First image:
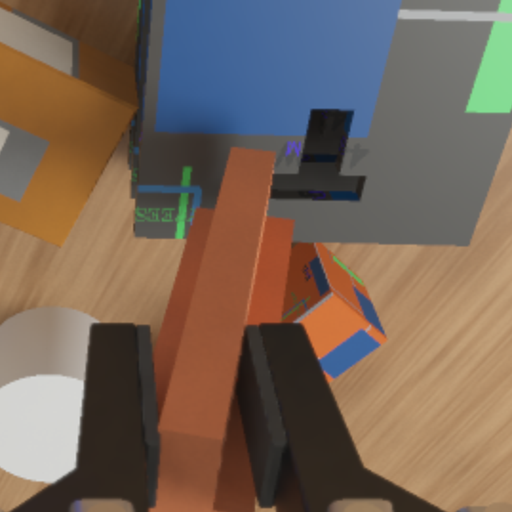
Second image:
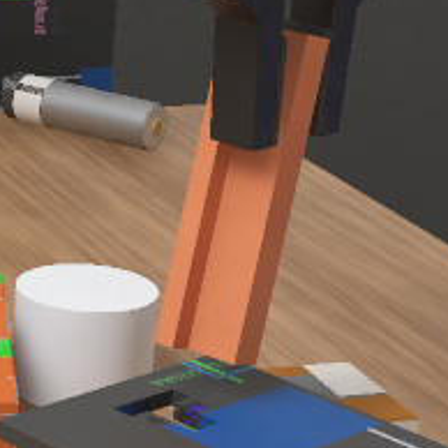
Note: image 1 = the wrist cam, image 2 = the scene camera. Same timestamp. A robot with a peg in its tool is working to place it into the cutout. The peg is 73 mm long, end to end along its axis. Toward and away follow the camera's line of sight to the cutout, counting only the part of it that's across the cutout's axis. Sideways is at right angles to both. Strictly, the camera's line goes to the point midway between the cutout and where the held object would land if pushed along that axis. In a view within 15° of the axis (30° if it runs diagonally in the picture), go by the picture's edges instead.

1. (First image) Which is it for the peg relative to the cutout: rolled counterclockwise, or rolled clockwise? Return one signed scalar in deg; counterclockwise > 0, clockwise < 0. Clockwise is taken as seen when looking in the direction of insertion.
2
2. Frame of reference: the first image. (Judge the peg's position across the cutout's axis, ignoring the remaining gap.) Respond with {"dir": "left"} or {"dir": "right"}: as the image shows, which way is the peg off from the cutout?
{"dir": "left"}
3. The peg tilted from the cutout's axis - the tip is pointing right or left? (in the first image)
Right
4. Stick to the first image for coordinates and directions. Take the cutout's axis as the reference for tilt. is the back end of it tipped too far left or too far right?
left
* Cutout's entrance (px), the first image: (322, 156)
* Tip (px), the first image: (247, 195)
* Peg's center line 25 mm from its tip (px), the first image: (230, 271)
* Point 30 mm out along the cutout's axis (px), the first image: (359, 239)
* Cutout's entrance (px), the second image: (174, 412)
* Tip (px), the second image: (212, 353)
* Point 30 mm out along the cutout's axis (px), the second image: (186, 281)
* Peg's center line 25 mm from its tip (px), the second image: (237, 243)
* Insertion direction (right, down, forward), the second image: [-0.07, 0.96, 0.29]
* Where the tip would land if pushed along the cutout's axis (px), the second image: (209, 391)
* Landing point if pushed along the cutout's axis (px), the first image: (240, 172)
